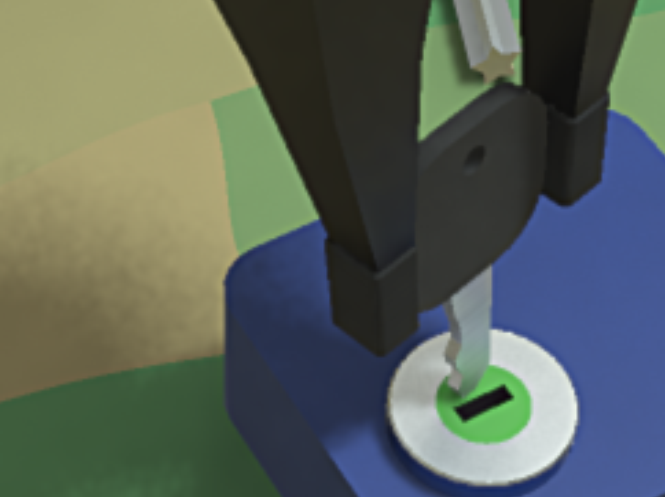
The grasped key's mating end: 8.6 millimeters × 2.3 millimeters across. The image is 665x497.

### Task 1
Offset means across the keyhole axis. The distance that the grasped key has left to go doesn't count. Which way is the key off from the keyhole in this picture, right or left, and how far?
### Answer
Left, 3.4 mm
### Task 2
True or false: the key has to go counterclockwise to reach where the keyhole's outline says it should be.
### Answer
False.
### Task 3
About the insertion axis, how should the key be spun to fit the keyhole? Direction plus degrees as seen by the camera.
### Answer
CW 13°
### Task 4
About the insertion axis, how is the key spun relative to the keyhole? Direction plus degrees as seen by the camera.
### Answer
CCW 13°
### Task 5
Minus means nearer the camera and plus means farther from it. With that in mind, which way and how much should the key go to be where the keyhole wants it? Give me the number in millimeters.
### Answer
-1.5 mm
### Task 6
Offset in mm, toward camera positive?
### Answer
-1.5 mm
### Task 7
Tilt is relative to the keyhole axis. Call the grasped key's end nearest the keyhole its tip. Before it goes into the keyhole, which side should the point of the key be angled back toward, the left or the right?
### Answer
It should be angled back toward the left.
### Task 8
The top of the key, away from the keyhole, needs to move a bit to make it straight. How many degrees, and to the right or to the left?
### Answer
8° to the right
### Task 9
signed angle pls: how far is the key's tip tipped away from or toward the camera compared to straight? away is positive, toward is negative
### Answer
-2°
